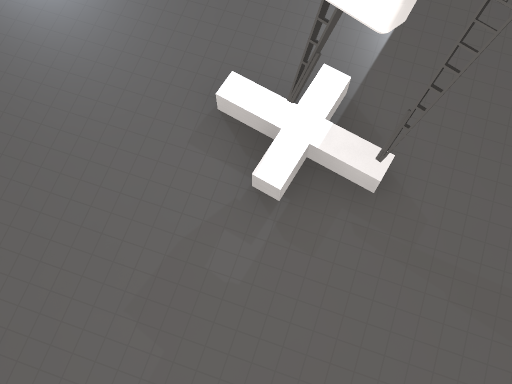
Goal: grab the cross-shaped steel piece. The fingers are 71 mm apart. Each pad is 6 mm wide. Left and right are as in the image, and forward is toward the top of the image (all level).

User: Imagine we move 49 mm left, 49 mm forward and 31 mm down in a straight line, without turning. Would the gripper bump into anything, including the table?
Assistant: Yes
